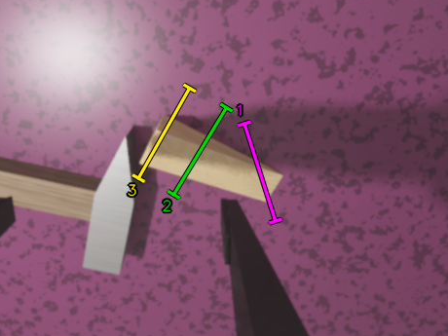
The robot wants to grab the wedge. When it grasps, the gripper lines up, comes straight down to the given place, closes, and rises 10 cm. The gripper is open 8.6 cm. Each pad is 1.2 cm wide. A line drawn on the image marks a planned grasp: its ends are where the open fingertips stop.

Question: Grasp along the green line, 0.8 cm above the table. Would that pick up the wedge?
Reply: Yes.
